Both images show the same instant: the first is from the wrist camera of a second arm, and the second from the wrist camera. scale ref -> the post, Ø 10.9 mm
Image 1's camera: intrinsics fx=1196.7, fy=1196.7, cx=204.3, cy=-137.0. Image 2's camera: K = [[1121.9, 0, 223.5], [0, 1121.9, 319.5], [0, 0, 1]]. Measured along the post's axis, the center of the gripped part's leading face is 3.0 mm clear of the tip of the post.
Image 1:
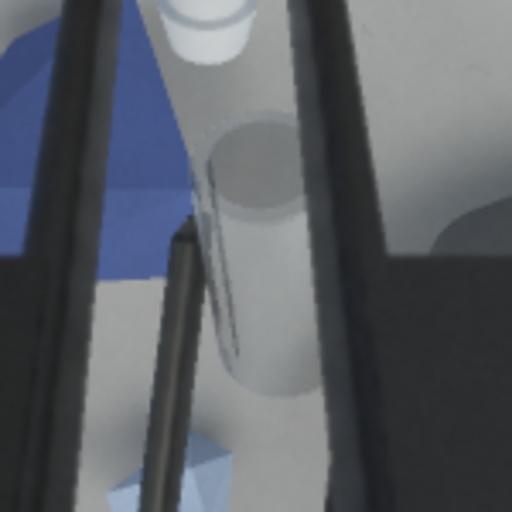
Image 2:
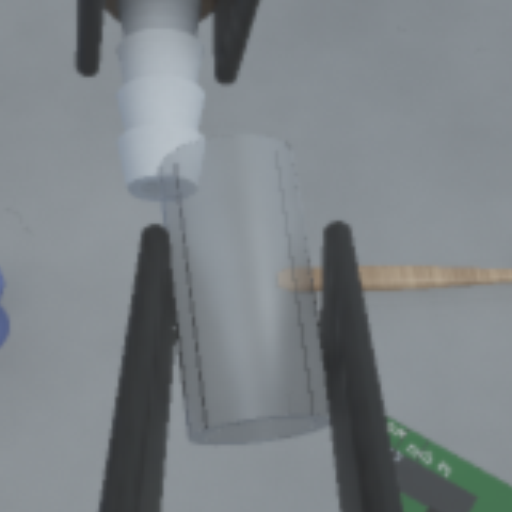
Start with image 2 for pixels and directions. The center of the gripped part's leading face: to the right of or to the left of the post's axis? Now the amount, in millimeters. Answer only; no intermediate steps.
Right, 7.4 mm

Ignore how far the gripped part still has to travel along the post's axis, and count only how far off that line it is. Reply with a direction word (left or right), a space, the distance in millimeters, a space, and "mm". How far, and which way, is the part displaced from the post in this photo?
right 7.4 mm

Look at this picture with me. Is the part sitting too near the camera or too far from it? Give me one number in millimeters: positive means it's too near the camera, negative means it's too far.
+14.3 mm

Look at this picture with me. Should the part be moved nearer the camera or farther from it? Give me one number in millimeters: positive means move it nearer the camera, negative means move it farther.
-14.3 mm

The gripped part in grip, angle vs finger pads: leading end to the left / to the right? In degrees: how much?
Left, 6°
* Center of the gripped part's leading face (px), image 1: [262, 163]
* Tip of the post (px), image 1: [208, 36]
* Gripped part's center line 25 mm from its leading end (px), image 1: [279, 312]
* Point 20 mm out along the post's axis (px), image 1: [209, 158]
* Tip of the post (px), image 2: [162, 188]
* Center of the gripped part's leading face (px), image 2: [225, 162]
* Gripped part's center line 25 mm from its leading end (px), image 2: [255, 385]
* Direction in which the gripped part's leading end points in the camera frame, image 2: [-0.12, -0.96, 0.27]
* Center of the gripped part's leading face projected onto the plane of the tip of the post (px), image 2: [225, 136]
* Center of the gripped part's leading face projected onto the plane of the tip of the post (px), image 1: [262, 143]

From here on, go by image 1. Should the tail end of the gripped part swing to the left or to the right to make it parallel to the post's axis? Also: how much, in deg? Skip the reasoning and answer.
Left, 5°
